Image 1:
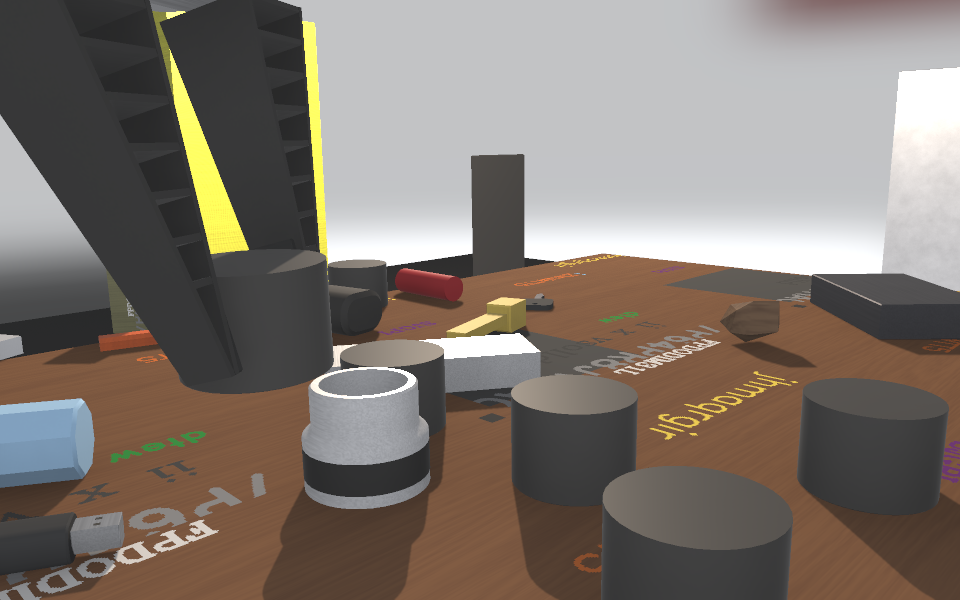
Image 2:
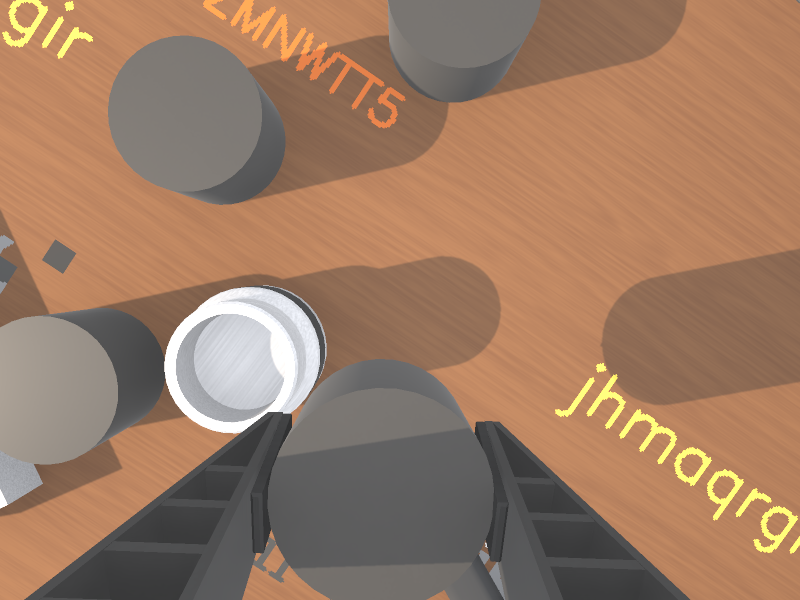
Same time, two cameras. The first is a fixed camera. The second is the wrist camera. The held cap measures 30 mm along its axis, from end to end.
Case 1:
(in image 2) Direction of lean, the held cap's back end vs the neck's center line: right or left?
Right
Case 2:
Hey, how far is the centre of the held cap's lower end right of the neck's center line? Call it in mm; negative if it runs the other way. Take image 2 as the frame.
40
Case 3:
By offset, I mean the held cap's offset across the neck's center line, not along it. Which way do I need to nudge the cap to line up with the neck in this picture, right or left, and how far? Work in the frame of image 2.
Left, 40 mm
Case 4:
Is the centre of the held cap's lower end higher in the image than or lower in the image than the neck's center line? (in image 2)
Lower
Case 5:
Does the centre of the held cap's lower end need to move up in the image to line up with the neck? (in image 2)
Yes
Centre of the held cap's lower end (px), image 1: [258, 368]
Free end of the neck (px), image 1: [363, 381]
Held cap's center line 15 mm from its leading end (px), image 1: [253, 315]
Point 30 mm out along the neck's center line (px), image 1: [359, 290]
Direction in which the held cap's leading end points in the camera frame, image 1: [0.03, 0.97, 0.23]
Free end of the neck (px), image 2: [230, 368]
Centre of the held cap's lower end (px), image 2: [381, 444]
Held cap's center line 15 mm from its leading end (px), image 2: [381, 468]
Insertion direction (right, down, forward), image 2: [-0.01, -0.05, 1.00]
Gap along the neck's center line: 15 mm
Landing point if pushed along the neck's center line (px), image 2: [383, 424]
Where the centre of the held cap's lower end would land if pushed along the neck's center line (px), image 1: [262, 422]
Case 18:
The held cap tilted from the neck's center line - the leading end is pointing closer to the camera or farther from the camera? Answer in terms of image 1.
Farther
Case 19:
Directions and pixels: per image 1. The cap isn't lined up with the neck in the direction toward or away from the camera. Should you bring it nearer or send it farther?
Farther
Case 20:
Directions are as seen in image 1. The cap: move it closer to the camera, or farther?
Farther
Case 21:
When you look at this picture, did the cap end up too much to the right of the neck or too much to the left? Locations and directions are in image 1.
left
